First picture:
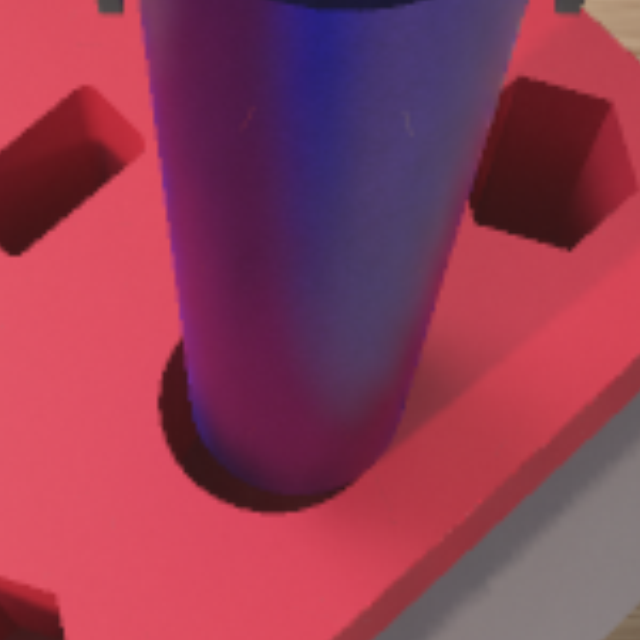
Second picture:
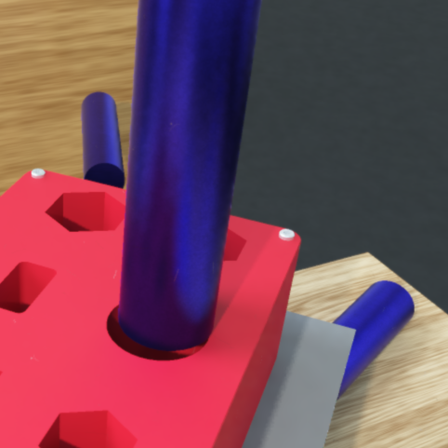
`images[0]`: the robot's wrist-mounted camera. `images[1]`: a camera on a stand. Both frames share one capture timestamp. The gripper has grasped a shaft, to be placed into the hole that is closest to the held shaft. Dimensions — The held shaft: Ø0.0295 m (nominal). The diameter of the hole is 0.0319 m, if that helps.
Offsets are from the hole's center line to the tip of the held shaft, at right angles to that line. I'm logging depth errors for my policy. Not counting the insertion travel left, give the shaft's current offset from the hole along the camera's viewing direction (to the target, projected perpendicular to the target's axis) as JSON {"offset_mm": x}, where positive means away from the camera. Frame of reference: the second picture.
{"offset_mm": 2.7}

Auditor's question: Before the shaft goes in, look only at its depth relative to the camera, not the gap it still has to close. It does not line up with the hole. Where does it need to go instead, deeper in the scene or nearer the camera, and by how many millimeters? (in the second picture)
Nearer the camera, 2.7 mm

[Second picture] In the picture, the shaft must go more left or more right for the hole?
More left
